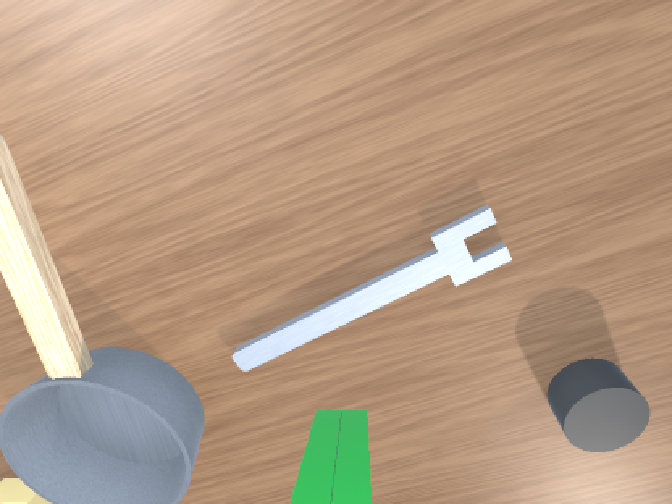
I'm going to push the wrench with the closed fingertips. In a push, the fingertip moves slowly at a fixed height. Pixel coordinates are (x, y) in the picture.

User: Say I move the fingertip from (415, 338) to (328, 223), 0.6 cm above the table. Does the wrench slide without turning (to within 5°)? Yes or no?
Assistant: No
